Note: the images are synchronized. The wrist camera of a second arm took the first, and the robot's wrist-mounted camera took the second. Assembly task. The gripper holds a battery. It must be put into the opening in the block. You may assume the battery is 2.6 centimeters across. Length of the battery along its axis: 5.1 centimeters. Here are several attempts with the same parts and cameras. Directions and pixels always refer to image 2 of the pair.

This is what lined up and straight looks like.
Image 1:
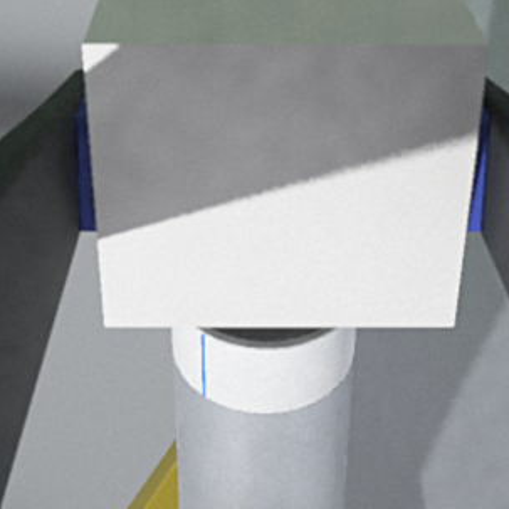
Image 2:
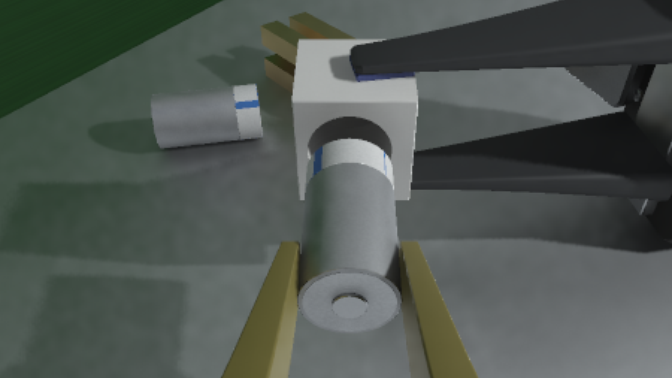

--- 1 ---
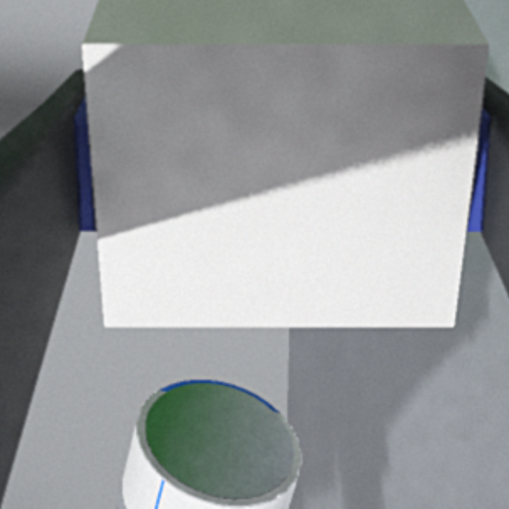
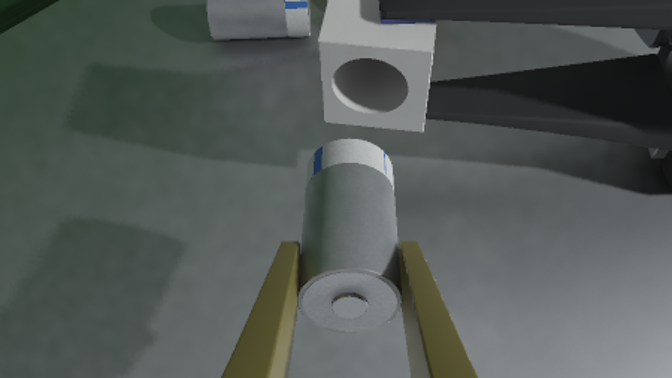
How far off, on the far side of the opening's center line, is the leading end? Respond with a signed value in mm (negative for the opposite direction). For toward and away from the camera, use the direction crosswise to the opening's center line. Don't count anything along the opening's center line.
-6.3

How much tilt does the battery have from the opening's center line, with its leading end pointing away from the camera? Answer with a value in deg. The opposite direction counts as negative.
14

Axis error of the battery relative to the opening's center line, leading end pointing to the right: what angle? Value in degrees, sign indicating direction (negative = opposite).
-7

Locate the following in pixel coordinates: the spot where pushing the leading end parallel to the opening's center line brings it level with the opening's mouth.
(367, 73)

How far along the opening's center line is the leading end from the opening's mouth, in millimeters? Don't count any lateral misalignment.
41.5 mm

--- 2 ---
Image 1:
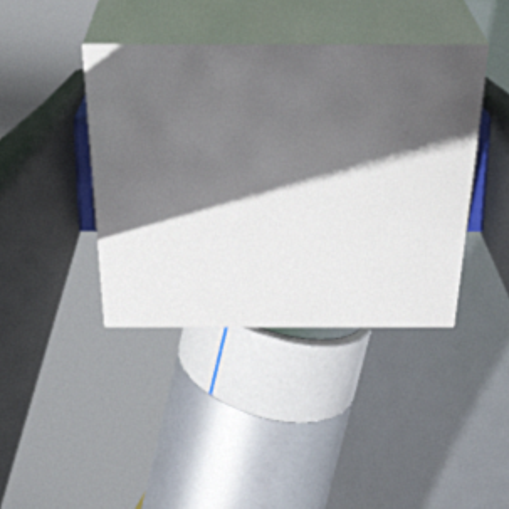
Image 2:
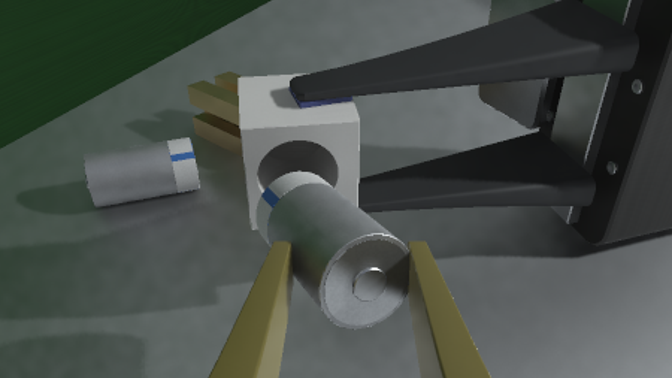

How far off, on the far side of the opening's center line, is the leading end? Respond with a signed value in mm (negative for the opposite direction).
2.8

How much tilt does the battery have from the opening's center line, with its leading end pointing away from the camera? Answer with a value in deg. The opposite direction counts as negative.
12

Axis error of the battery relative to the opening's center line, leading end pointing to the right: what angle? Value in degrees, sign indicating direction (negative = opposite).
-17

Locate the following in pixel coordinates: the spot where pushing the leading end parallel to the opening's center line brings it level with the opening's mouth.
(291, 183)

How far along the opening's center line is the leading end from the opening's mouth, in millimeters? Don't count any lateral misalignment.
15.1 mm

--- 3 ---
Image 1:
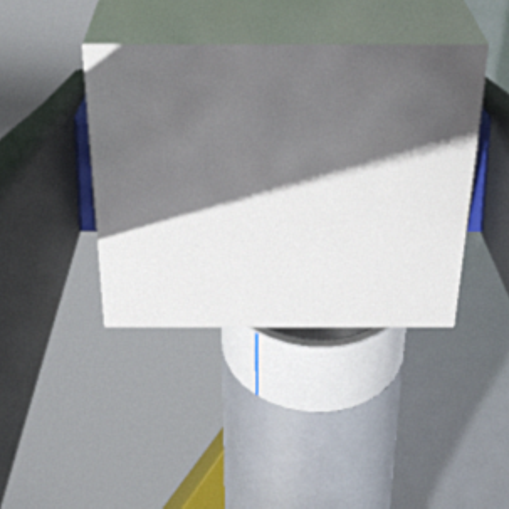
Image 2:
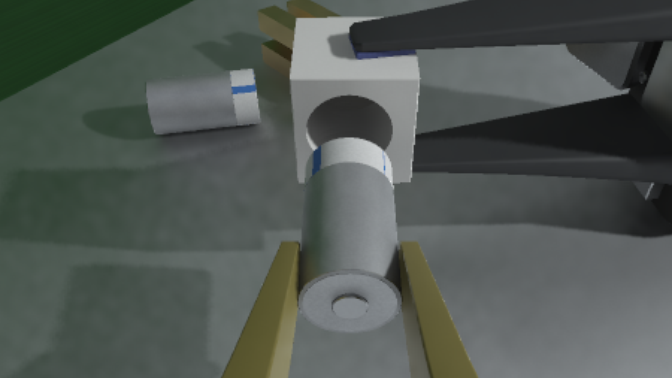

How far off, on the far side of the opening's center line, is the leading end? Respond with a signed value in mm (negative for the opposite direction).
6.9

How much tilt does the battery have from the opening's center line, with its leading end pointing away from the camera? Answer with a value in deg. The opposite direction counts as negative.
0

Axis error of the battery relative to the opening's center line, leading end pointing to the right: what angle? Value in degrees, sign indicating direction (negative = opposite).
0

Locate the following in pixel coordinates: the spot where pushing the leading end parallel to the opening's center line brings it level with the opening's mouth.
(348, 149)

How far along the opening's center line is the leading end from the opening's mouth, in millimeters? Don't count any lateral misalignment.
10.1 mm
